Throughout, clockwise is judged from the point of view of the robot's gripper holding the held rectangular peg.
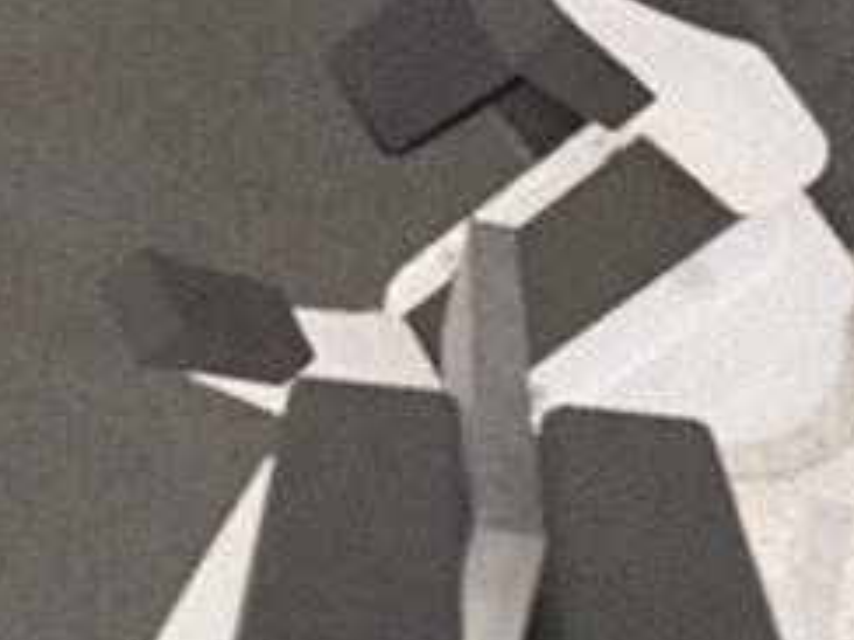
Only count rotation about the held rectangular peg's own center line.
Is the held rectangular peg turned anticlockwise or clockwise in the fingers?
clockwise

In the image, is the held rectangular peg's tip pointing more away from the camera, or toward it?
away
